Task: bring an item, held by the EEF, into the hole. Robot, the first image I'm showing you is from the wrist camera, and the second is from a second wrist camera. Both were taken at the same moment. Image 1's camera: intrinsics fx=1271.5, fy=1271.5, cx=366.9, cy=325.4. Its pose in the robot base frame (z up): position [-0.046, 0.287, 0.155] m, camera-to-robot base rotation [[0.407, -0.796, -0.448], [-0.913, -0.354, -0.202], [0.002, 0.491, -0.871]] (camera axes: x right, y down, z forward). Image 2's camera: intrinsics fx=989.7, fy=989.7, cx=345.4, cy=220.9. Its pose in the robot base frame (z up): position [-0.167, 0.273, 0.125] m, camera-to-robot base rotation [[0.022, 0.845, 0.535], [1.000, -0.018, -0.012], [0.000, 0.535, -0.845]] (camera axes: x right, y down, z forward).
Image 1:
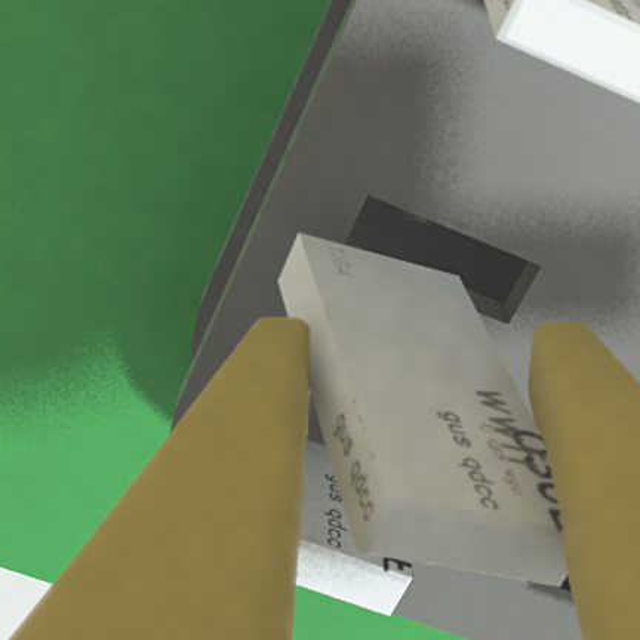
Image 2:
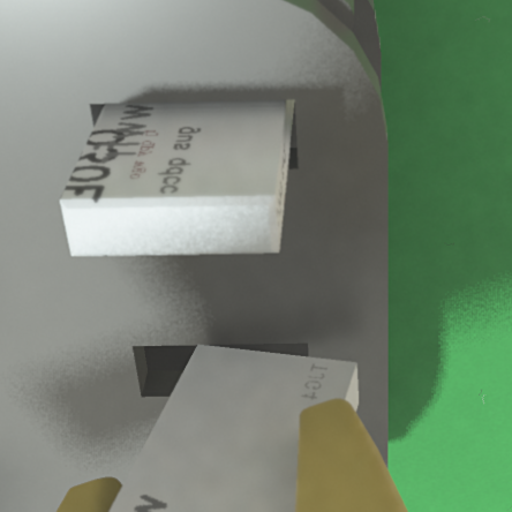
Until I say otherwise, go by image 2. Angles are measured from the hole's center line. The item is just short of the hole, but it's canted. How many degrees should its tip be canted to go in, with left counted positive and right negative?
+12°
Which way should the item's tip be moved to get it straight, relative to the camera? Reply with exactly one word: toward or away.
away
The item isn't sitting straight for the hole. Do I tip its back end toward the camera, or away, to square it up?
Toward
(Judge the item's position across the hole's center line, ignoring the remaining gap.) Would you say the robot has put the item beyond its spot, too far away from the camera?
No
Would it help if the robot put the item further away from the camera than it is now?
Yes
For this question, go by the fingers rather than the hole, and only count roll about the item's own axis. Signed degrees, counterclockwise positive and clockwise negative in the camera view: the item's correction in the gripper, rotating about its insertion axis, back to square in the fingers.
22°
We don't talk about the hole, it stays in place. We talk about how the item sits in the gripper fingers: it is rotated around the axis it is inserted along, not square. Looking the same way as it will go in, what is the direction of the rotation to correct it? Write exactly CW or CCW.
CCW
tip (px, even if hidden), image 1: [368, 275]
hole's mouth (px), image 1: [440, 261]
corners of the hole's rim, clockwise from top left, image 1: [368, 194], [541, 266], [508, 324], [338, 257]
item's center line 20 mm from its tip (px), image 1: [417, 396]
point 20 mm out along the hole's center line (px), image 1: [452, 365]
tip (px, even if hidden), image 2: [279, 369]
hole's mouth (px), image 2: [222, 370]
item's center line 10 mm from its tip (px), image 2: [251, 437]
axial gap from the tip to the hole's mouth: 3.3 mm
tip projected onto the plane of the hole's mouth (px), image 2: [281, 349]
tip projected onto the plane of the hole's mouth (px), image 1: [368, 260]
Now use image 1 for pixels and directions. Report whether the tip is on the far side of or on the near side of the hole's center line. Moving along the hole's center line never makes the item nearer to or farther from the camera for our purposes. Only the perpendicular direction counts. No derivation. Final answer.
near side
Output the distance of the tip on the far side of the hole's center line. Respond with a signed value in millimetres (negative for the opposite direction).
-0.6
